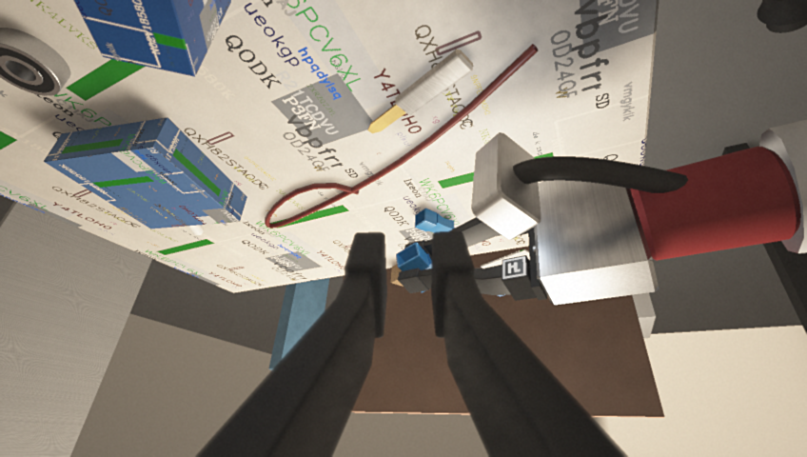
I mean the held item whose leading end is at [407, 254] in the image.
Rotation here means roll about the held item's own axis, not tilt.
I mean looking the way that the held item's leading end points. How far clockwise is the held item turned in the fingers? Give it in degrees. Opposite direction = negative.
20.4
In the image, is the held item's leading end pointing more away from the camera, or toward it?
toward
